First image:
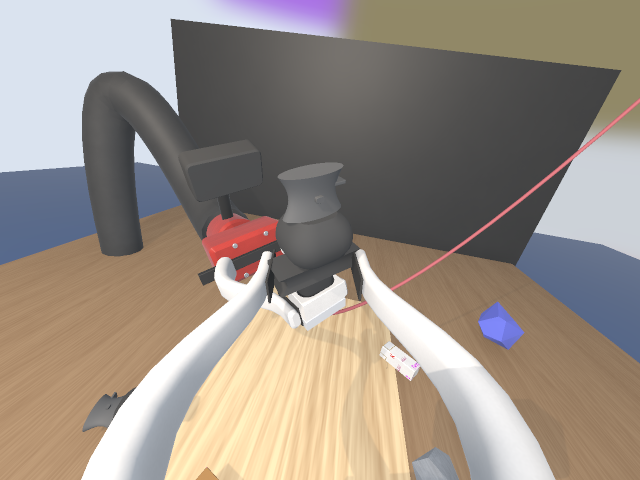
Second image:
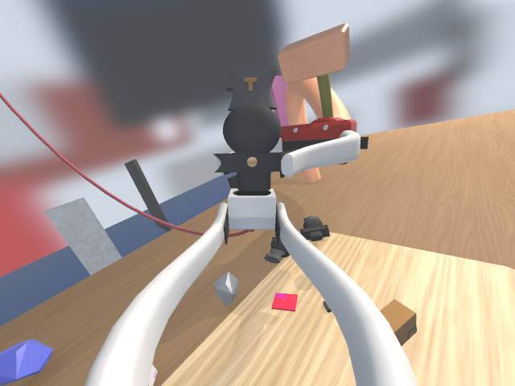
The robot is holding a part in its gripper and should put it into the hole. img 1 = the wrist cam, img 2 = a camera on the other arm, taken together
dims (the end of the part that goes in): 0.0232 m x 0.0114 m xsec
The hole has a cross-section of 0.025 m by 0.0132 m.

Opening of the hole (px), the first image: (315, 284)
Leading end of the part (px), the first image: (315, 285)
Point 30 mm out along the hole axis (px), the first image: (310, 245)
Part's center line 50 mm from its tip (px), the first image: (313, 215)
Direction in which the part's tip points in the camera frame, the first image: [0.01, 0.79, 0.61]
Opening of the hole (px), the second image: (252, 192)
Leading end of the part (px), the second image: (254, 189)
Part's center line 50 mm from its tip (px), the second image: (252, 112)
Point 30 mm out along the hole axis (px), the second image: (251, 147)
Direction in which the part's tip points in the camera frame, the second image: [0.02, 0.97, 0.23]
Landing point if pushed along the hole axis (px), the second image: (254, 191)
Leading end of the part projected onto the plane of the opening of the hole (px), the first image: (315, 287)
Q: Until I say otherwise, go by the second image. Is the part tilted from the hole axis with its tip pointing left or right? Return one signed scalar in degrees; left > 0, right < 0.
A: -1
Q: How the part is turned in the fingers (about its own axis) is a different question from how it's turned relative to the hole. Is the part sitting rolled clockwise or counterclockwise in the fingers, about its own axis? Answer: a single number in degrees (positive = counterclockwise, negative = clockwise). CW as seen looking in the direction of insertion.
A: 29
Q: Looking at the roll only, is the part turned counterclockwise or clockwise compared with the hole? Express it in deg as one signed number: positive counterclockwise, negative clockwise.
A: -6
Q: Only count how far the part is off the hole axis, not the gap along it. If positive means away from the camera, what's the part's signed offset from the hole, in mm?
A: +2 mm
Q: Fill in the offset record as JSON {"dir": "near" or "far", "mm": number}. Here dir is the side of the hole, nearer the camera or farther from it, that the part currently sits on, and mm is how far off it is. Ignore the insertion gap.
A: {"dir": "far", "mm": 2}
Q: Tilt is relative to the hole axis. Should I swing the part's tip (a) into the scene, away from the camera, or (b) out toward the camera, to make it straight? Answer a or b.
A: a
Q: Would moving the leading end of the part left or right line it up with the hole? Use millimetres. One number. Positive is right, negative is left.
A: -1
